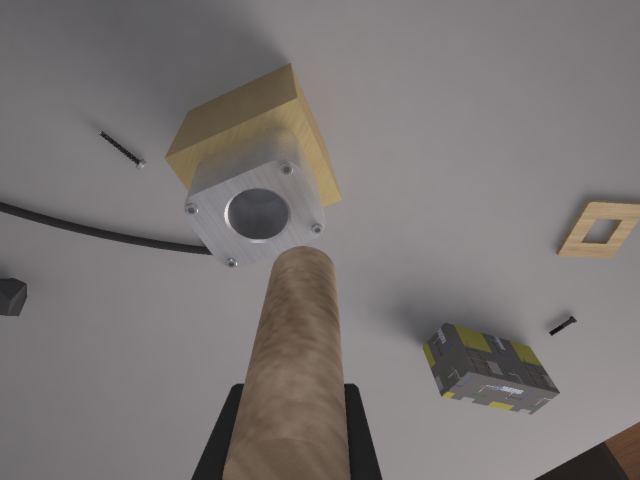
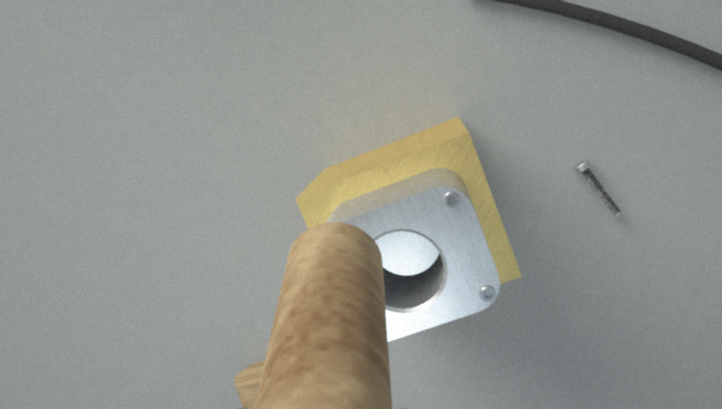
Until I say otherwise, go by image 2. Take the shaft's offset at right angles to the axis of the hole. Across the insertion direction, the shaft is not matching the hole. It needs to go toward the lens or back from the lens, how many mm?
Back from the lens, 7.1 mm.

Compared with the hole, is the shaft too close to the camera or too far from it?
Too close

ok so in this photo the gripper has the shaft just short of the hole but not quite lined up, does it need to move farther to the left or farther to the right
farther to the right

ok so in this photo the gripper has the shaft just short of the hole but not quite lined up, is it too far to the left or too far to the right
too far to the left

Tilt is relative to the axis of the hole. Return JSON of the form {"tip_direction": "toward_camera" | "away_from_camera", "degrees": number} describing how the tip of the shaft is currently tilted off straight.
{"tip_direction": "toward_camera", "degrees": 10}

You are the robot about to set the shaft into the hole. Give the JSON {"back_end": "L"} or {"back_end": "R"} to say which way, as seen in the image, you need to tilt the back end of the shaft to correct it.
{"back_end": "L"}

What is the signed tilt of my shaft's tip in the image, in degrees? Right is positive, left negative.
-9°
